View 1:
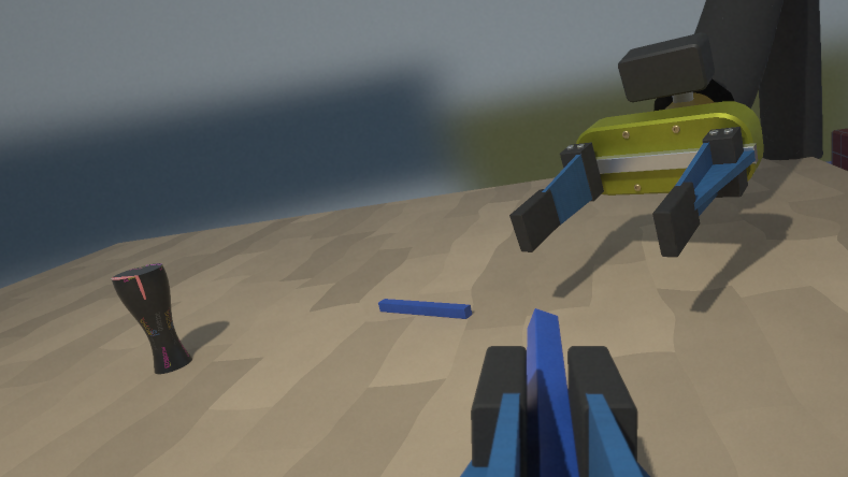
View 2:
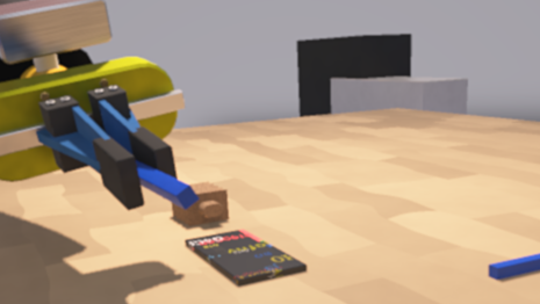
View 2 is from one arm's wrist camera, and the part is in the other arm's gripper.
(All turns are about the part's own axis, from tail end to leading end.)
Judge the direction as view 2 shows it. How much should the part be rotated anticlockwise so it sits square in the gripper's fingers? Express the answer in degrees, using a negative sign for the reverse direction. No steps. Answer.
-20
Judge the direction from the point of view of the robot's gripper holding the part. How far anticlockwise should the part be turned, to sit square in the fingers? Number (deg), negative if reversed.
20
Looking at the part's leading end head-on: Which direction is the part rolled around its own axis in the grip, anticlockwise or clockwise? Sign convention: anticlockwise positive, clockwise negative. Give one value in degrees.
20
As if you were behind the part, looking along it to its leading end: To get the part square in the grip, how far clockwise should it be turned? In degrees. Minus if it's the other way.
-20
